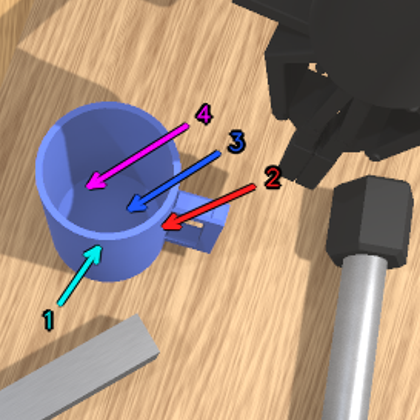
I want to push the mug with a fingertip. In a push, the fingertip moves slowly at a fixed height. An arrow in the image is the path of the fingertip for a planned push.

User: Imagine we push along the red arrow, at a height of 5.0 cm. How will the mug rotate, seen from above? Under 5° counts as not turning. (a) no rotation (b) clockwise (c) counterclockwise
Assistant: b
